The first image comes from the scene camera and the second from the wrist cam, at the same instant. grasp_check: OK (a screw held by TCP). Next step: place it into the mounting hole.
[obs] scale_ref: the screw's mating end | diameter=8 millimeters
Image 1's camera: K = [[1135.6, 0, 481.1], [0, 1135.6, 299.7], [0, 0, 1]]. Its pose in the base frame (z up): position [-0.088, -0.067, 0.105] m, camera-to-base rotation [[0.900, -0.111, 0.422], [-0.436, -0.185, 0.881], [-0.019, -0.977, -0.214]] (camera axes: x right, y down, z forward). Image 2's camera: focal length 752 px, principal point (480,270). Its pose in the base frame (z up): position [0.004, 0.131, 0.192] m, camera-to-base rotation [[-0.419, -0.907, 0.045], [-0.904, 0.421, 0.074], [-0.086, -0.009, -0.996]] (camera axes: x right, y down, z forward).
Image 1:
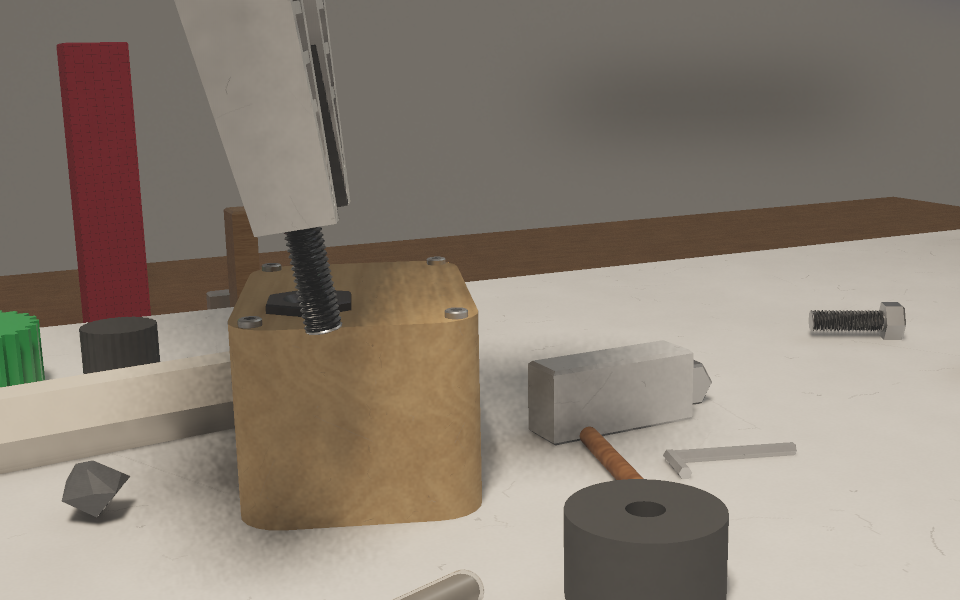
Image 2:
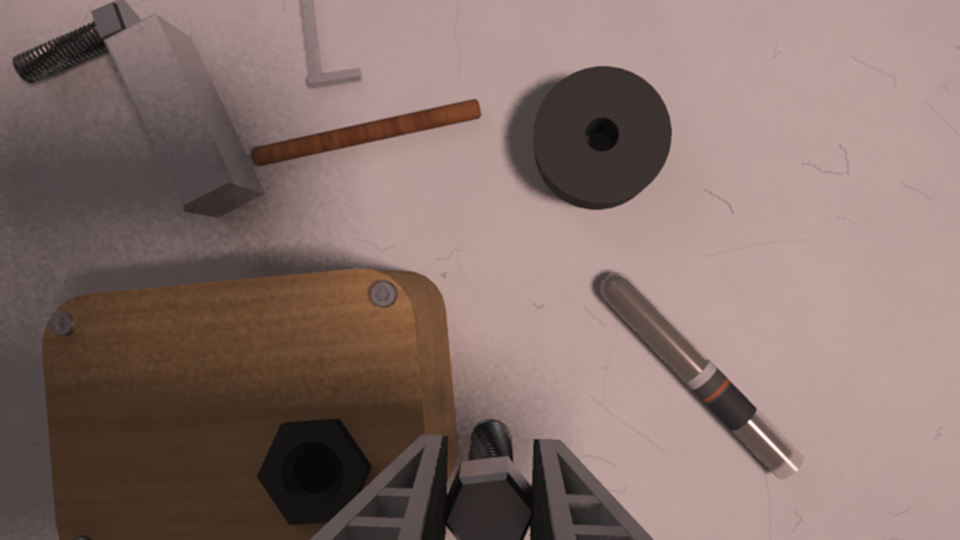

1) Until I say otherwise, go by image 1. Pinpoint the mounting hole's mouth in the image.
(309,297)
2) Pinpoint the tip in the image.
(324,329)
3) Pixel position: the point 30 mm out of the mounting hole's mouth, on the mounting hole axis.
(302,170)
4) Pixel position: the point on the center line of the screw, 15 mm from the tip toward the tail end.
(308,259)
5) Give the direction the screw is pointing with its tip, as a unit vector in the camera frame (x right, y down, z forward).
[0.17, 0.95, 0.27]
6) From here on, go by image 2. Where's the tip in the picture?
(491,437)
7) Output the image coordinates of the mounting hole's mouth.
(312,473)
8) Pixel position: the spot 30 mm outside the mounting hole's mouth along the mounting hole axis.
(252,523)
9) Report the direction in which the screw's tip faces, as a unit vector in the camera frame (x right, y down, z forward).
[0.03, -0.14, 0.99]
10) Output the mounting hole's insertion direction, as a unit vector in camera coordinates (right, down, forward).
[0.09, 0.01, 1.00]
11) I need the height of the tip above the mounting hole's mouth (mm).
0.7
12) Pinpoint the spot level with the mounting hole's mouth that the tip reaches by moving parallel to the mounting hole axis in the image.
(491,437)
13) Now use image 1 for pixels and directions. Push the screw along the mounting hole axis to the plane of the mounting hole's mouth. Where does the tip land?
(324,332)
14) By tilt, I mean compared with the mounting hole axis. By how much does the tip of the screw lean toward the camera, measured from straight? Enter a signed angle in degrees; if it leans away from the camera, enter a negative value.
-2°
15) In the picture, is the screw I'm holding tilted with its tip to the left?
No
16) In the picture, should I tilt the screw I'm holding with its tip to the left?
Yes
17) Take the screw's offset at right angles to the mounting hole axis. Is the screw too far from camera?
No
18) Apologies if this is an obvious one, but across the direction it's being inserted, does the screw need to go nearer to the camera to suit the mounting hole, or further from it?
further
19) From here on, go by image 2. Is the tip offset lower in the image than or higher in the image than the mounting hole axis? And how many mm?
7.7 mm higher
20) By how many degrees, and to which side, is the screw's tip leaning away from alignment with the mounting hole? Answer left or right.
3 degrees, left
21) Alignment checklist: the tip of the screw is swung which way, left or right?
left
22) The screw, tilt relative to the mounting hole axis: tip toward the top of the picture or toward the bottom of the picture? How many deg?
8° up
